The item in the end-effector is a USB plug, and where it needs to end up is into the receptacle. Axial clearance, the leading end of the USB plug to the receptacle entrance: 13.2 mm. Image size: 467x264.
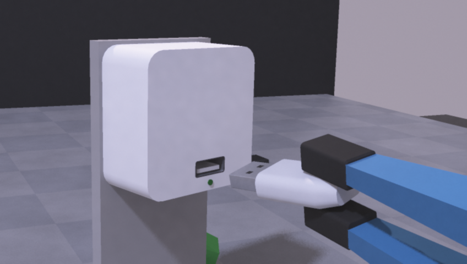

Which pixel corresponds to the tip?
(242, 174)

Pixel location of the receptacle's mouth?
(210, 166)

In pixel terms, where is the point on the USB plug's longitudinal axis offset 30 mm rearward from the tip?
(321, 185)

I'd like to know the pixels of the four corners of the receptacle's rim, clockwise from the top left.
(196, 162), (223, 157), (223, 170), (196, 176)

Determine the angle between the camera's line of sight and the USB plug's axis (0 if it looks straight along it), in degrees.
49 deg

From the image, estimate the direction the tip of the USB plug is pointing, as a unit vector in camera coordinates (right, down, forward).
[-0.74, -0.07, 0.67]

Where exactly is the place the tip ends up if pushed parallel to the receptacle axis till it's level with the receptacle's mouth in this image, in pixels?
(213, 166)

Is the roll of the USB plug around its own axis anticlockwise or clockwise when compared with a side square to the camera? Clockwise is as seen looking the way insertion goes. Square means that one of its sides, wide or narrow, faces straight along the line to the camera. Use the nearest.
Anticlockwise

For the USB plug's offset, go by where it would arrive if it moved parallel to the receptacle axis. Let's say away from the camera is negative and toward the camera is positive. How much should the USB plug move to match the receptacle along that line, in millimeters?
+1.2 mm

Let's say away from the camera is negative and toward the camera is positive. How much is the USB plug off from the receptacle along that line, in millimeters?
-1.2 mm

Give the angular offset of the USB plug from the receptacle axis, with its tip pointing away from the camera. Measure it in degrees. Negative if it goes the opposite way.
-1

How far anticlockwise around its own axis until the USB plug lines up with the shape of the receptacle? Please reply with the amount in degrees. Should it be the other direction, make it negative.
-11

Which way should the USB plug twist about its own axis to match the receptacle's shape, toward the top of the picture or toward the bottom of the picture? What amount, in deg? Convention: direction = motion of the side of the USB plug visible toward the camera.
Up, 11 deg

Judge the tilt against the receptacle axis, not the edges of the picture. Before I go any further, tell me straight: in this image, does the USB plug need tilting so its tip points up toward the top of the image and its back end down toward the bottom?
Yes

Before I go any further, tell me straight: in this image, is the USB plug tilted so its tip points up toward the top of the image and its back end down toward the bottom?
No
